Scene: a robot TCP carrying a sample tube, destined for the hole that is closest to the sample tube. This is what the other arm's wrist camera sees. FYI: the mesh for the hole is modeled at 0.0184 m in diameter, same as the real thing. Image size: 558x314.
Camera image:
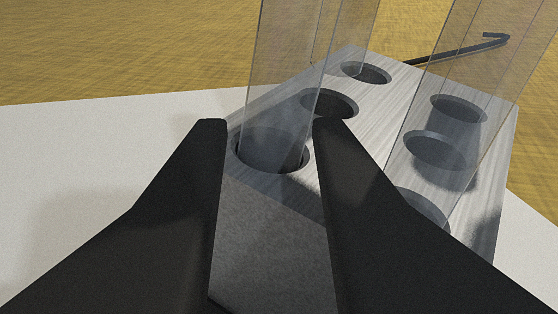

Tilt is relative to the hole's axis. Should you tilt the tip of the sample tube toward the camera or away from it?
away
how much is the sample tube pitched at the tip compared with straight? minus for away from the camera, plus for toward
+4°
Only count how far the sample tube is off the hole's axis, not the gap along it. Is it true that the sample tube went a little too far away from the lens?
Yes
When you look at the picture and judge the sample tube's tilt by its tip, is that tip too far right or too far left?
The tip is too far right.
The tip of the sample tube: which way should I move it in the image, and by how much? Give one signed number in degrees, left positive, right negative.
2°
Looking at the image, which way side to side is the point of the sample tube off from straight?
Right
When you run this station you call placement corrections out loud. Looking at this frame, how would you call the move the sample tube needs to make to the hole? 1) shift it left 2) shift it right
2
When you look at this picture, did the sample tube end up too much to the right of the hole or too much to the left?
left
